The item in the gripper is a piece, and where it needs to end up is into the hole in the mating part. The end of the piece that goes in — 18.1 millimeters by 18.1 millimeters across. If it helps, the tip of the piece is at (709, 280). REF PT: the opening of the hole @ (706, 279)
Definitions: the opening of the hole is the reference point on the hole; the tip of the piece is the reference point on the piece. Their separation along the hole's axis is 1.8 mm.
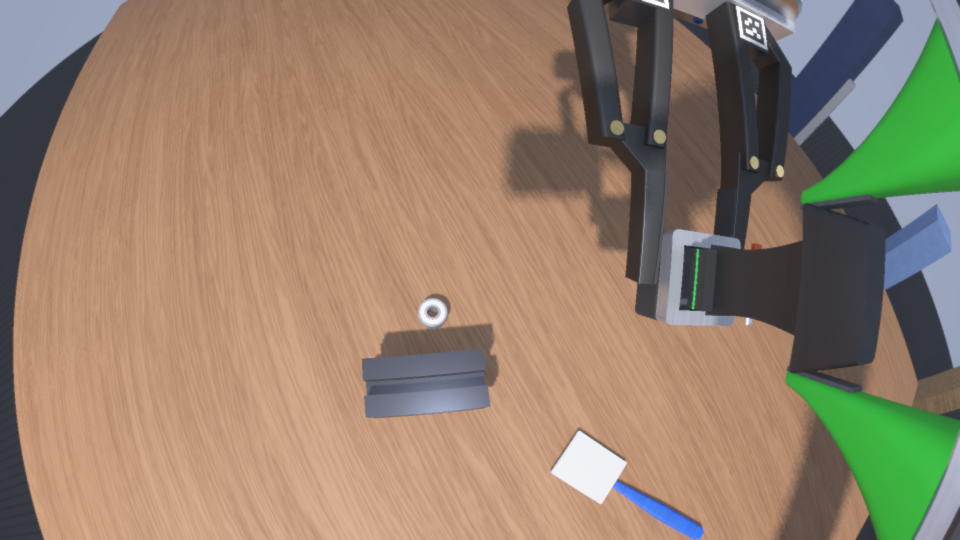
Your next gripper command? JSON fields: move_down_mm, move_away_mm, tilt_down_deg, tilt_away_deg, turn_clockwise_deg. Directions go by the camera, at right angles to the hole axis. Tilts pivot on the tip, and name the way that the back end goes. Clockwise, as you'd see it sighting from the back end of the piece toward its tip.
{"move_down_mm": 0.0, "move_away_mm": 0.0, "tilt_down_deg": 0, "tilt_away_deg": 0, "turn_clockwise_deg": 0}
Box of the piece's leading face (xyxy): [686, 250, 730, 307]
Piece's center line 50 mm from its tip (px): (835, 291)
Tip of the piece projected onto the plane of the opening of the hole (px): (706, 279)
